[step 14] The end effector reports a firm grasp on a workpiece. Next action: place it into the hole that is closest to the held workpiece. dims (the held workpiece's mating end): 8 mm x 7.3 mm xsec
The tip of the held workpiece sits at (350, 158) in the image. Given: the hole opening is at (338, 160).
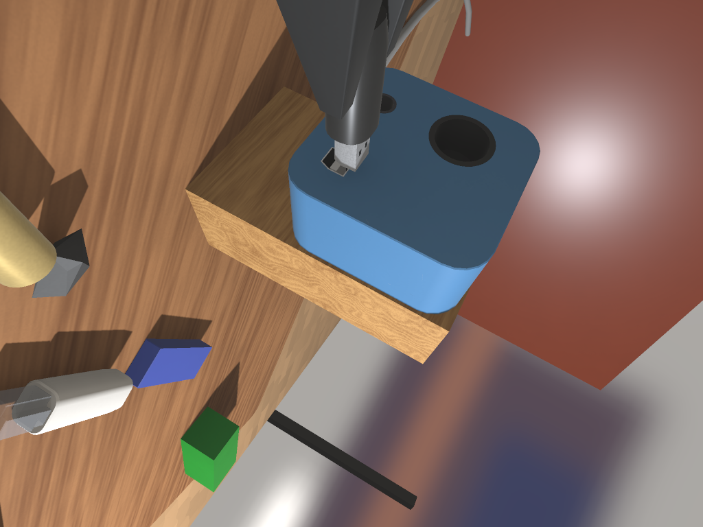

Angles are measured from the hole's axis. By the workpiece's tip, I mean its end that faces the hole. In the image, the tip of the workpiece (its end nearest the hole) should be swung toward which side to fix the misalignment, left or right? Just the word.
left

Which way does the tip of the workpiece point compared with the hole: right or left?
Right

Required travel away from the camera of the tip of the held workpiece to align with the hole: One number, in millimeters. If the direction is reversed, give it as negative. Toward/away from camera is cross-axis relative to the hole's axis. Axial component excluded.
1.5

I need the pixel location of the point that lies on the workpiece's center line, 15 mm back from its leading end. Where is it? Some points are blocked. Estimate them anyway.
(352, 116)

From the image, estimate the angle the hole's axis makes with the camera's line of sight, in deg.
41°

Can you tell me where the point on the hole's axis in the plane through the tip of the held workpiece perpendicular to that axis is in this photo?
(339, 153)

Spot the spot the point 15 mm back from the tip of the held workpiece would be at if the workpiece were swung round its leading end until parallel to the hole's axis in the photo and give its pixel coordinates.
(354, 118)

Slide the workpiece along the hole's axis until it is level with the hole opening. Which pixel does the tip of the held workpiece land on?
(349, 165)
